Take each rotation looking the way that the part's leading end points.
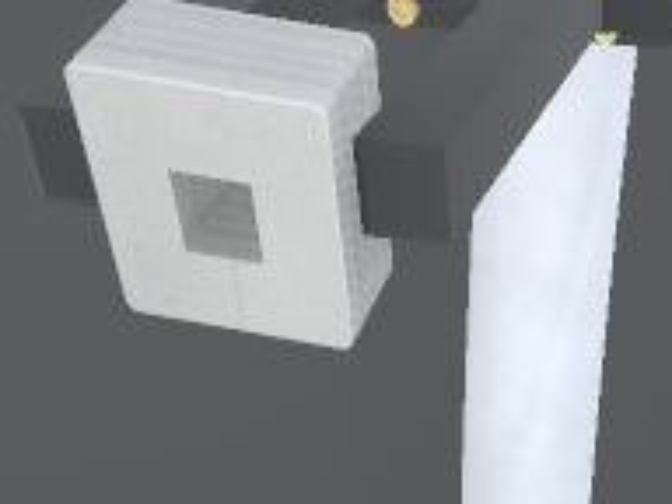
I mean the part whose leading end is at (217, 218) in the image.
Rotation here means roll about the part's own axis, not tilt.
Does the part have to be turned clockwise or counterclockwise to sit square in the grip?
Clockwise
